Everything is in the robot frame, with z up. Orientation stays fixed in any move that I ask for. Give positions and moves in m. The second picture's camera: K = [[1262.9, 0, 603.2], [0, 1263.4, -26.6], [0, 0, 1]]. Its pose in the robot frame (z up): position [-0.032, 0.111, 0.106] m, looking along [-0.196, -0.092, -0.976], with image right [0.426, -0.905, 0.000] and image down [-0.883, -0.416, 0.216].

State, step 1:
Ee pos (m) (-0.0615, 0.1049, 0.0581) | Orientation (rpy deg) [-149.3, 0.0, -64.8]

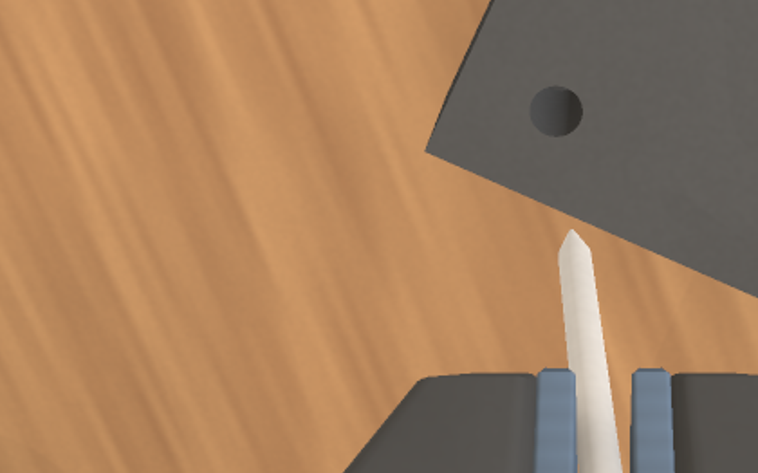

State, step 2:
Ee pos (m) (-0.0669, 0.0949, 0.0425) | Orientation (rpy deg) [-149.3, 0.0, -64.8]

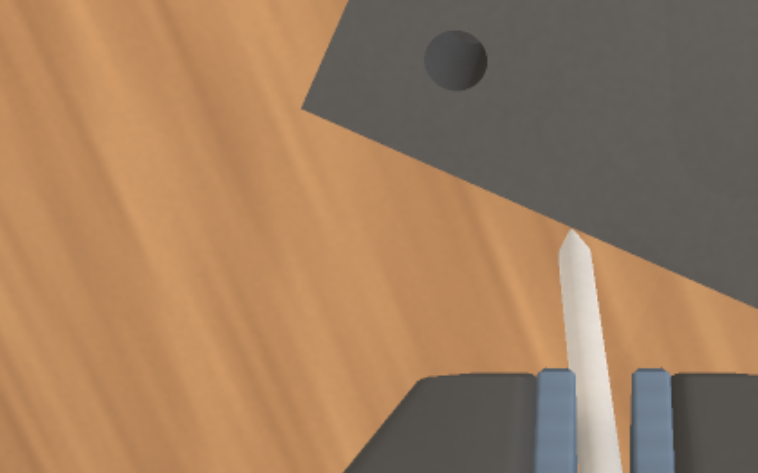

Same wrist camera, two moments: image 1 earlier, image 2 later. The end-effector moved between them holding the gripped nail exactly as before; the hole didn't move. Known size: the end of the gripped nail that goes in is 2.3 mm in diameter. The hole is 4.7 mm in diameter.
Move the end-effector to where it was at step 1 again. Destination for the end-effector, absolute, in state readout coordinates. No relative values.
(-0.0615, 0.1049, 0.0581)
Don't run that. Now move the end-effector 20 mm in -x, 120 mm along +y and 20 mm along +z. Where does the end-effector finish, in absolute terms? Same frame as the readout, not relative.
(-0.0869, 0.2149, 0.0625)
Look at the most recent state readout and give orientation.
[-149.3, 0.0, -64.8]
